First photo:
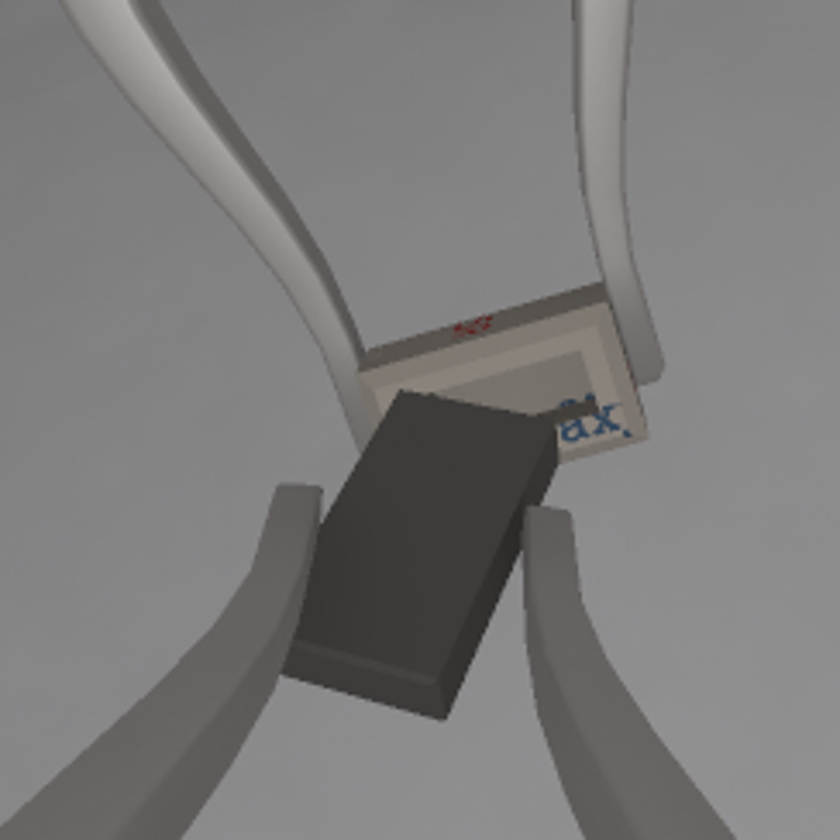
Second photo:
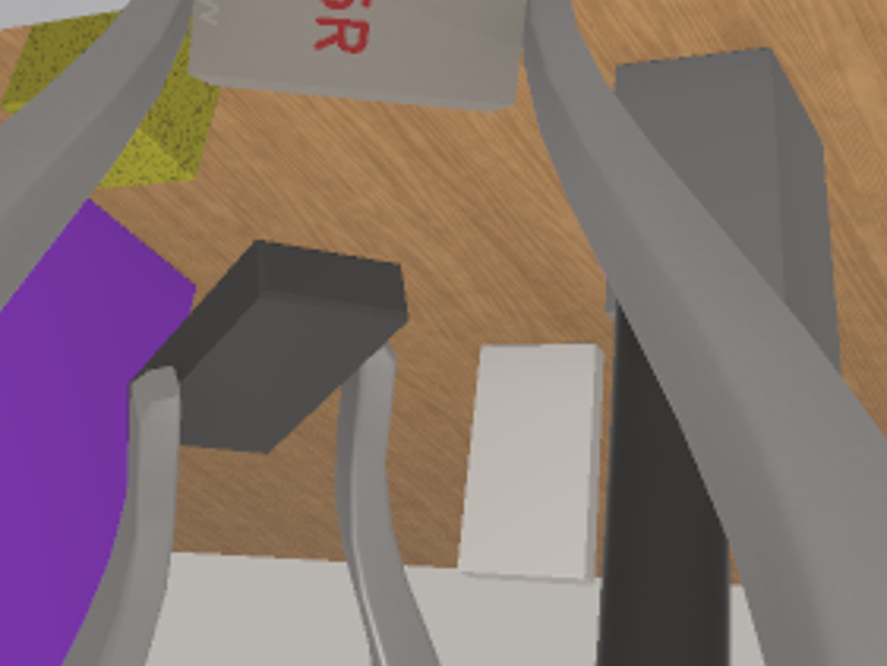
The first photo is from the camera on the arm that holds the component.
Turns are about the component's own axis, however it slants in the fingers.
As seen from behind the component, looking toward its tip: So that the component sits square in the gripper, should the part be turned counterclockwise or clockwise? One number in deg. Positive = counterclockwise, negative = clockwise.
-11.0

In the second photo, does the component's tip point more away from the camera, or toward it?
Toward

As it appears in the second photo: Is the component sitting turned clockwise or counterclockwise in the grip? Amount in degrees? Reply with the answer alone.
11.0° clockwise

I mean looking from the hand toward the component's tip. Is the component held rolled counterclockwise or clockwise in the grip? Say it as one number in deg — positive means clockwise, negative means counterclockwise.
-11.0
